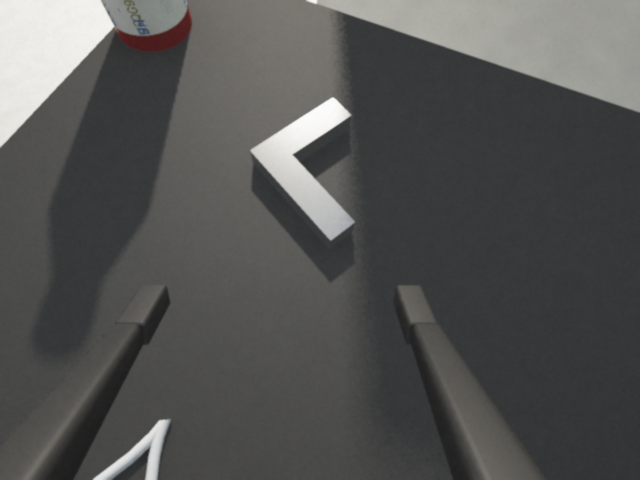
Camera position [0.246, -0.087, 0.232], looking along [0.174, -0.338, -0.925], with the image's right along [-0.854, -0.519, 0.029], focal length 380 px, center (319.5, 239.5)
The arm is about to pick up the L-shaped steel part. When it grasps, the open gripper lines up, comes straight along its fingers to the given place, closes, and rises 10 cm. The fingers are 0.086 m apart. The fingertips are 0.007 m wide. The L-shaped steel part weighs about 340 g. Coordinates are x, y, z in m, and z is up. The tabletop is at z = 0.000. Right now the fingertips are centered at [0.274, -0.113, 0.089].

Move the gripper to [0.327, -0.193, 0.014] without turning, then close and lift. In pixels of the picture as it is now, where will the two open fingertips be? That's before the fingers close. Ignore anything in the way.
[223, 179] and [353, 180]

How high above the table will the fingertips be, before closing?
0.014 m

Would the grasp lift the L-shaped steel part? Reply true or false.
false
